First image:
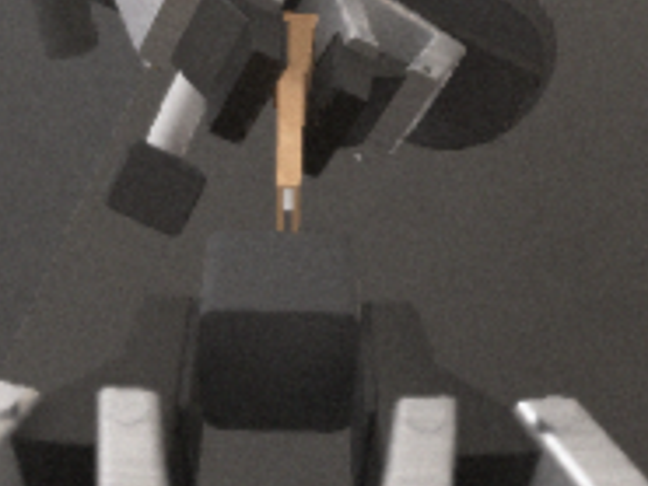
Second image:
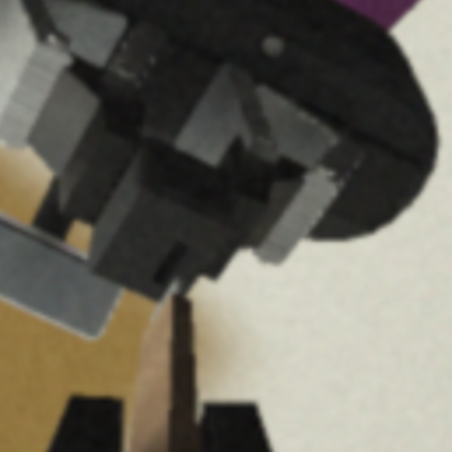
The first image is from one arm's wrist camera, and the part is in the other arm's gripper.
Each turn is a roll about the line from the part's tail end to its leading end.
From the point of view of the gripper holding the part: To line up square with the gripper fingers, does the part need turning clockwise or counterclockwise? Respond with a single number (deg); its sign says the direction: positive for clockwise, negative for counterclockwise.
-26.0
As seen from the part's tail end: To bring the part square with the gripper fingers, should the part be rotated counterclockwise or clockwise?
Counterclockwise
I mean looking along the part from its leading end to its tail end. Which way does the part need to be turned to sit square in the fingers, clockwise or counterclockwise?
Clockwise
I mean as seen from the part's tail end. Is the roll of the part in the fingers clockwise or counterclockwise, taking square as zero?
Clockwise
